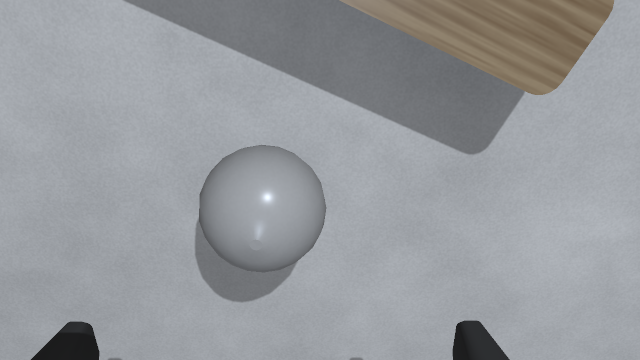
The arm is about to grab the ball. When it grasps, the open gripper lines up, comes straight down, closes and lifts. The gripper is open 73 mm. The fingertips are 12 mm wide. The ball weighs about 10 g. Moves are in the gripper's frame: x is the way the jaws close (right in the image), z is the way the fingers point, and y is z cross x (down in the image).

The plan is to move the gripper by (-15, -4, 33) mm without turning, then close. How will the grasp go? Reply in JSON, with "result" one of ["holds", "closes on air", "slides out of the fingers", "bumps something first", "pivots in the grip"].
{"result": "holds"}
